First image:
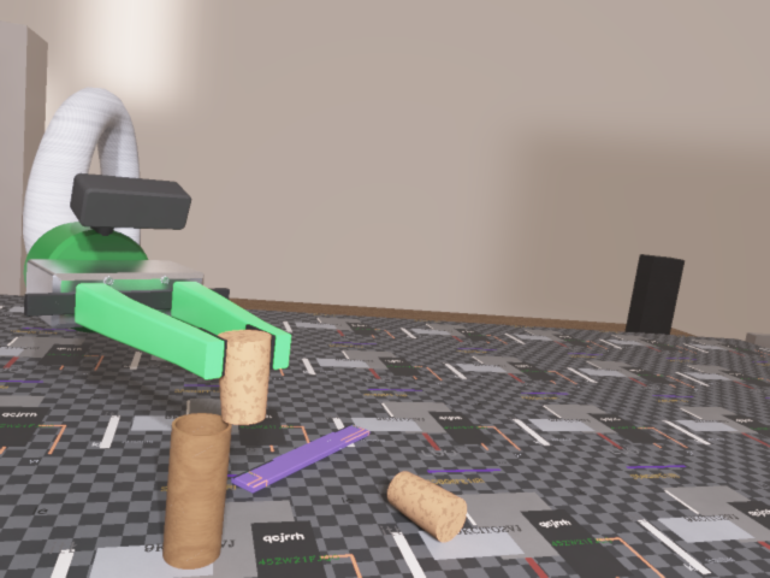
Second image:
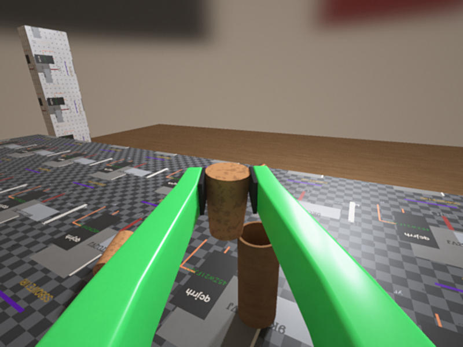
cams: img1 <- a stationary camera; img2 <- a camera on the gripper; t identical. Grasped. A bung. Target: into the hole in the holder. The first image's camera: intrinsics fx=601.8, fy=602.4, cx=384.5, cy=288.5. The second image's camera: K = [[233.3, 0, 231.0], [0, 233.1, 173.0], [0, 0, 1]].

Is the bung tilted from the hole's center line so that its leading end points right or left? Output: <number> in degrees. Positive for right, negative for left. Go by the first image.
4
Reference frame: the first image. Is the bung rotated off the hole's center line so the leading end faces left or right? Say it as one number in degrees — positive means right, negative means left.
4
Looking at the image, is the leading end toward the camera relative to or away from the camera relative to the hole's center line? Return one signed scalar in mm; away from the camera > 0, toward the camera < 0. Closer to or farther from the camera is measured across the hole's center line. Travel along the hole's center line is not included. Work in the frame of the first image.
8.0
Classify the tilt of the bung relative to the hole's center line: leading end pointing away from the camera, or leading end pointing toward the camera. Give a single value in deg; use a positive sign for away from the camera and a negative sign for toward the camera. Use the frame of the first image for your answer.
-1
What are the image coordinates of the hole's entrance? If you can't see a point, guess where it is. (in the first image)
(202,424)
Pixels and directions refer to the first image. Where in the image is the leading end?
(243,416)
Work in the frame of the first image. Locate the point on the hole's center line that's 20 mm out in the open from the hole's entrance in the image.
(205,382)
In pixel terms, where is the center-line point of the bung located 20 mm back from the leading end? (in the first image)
(244,376)
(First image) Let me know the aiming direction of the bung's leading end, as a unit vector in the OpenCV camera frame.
[-0.04, 0.99, 0.15]
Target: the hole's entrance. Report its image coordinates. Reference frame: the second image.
(259,233)
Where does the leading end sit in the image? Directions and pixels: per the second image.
(226,229)
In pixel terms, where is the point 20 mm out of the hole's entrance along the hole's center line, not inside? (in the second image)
(260,203)
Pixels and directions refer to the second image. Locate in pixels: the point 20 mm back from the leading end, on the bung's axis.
(227,201)
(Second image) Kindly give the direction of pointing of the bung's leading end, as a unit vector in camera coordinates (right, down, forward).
[-0.04, 0.91, 0.41]
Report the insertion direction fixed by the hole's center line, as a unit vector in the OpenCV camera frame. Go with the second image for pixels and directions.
[0.02, 0.93, 0.36]
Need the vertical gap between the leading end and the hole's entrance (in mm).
1.0
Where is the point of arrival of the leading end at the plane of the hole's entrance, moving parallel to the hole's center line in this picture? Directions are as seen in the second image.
(226,231)
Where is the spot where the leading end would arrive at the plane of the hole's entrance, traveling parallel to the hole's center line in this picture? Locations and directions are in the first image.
(243,418)
